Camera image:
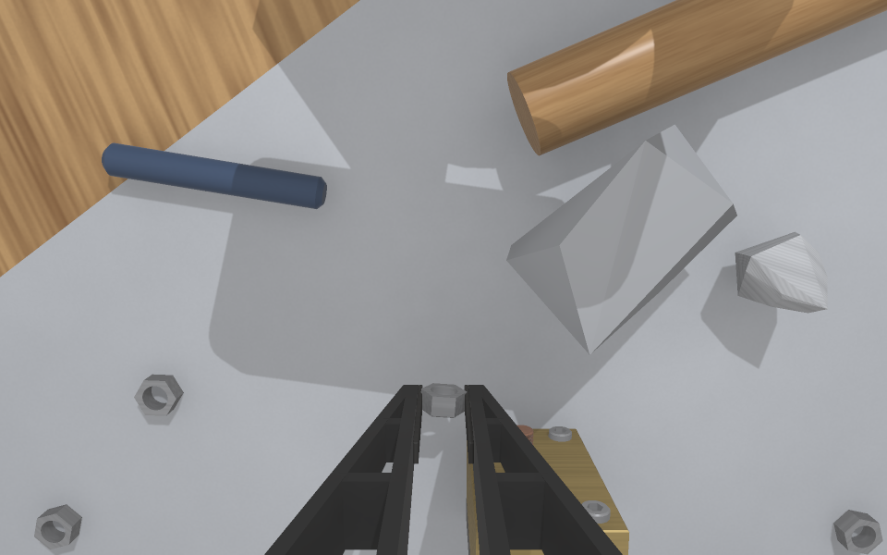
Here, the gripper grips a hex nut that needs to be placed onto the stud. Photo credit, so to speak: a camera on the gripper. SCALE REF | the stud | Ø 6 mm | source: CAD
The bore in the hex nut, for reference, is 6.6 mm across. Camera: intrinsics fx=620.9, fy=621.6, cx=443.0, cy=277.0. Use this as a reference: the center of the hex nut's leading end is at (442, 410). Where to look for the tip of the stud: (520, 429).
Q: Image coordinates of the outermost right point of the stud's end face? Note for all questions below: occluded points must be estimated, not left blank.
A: (533, 429)

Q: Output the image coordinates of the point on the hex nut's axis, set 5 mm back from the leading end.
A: (444, 390)

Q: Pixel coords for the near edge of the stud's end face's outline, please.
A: (521, 434)

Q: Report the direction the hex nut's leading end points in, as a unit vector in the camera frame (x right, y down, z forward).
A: [-0.07, 0.99, 0.15]

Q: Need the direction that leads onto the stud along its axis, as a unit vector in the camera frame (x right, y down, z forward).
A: [0.00, 0.99, 0.17]

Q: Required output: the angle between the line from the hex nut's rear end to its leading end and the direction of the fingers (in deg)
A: 94°

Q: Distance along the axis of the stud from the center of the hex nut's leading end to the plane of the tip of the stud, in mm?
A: 1.7 mm

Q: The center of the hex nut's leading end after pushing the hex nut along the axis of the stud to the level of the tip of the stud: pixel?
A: (442, 416)

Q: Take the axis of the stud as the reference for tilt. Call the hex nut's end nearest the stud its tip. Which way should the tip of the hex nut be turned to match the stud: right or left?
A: Right

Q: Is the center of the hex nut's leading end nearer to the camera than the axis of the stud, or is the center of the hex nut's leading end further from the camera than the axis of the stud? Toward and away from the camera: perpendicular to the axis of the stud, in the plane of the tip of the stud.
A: Further

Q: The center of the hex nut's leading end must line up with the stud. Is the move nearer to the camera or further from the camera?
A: Nearer

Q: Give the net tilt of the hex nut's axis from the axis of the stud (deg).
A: 4°
